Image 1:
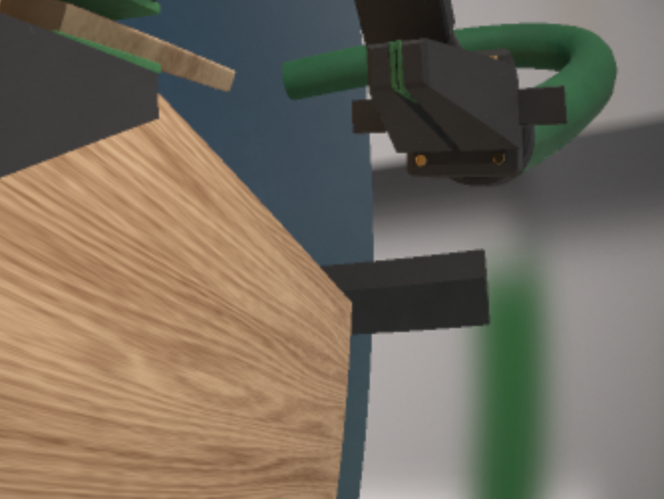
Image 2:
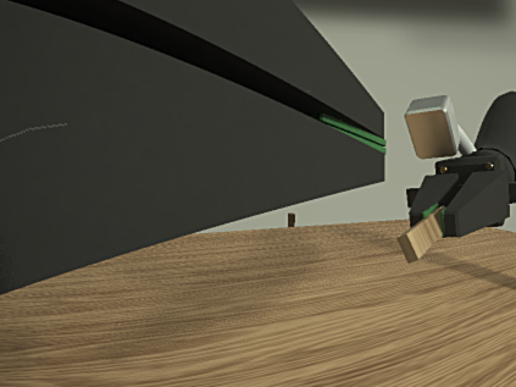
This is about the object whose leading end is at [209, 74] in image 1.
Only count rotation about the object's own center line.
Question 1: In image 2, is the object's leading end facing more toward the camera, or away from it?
Toward

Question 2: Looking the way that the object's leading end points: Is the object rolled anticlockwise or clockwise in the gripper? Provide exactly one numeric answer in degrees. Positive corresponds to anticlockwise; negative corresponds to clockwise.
-20.5
